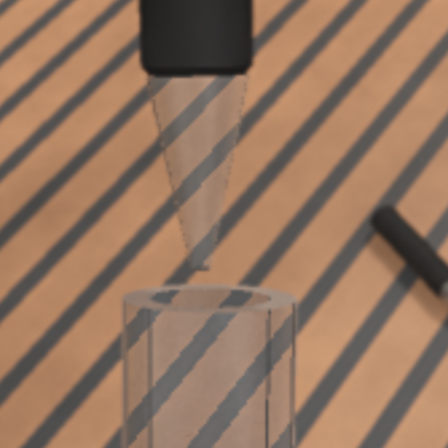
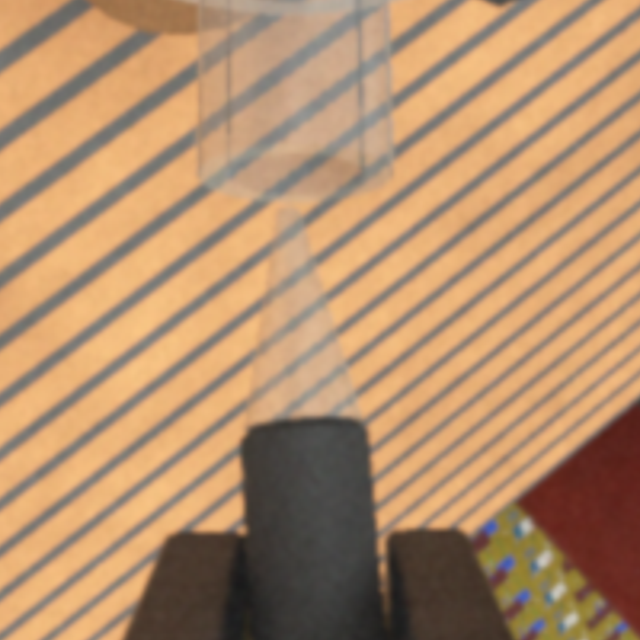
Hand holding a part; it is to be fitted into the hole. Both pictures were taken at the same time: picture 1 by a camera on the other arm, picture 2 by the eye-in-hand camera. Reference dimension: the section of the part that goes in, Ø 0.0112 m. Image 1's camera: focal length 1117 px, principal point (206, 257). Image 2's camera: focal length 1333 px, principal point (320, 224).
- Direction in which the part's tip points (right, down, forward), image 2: [-0.07, -0.95, 0.29]
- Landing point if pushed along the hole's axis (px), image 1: (200, 294)
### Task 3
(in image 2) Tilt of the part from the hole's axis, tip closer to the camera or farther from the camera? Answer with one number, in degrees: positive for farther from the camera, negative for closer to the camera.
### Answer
2
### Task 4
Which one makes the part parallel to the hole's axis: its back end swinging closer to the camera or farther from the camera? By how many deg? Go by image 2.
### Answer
2° farther
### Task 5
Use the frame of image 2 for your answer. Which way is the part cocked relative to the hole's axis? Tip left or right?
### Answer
Left
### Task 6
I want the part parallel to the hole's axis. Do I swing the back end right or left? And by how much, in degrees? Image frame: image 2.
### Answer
4° left
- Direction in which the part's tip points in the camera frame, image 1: [0.02, 0.98, 0.19]
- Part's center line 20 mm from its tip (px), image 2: (302, 412)
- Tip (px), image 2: (288, 210)
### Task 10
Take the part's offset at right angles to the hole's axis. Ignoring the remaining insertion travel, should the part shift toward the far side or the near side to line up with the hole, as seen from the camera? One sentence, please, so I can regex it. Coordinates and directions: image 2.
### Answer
It should shift toward the near side.
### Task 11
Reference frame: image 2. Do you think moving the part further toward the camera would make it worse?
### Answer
No
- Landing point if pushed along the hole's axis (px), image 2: (287, 182)
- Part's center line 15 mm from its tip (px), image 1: (198, 133)
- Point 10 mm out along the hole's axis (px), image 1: (210, 206)
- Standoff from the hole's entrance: 2.8 mm
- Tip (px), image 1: (200, 268)
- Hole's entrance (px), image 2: (295, 175)
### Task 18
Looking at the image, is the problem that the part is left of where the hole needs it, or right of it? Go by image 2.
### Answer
It's left of it.
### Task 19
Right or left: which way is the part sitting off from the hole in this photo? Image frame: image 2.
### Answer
left
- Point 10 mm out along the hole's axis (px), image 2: (296, 275)
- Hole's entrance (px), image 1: (209, 297)
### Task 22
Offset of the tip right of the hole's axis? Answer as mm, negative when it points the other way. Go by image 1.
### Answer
-1.0
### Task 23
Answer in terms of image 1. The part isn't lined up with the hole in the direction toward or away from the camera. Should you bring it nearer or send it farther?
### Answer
Nearer
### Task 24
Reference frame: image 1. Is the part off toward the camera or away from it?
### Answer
away
